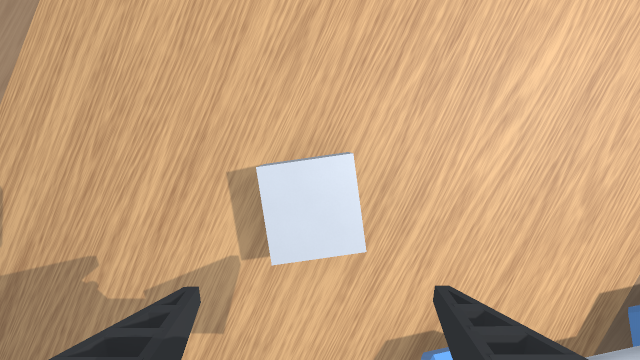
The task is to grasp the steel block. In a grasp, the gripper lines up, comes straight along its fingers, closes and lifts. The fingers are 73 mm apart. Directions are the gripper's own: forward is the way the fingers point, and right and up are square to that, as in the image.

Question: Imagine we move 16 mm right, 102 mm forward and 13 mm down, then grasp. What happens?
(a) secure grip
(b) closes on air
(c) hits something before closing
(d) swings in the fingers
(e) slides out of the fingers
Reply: c

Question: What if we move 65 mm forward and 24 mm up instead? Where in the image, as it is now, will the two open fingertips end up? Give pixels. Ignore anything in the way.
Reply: (236, 157) and (396, 157)

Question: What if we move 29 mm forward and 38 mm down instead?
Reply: (230, 323) and (403, 322)
